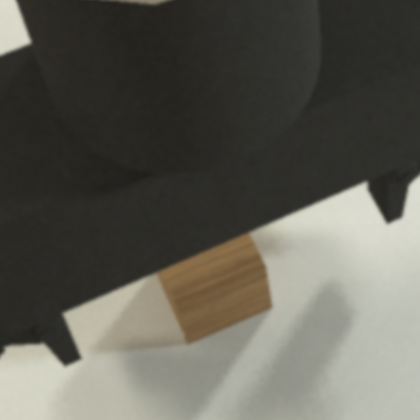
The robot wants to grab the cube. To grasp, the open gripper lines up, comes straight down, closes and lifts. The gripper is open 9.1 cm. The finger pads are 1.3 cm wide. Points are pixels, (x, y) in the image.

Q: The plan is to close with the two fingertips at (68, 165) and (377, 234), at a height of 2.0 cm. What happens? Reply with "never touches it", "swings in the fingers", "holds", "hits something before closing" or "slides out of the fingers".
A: slides out of the fingers
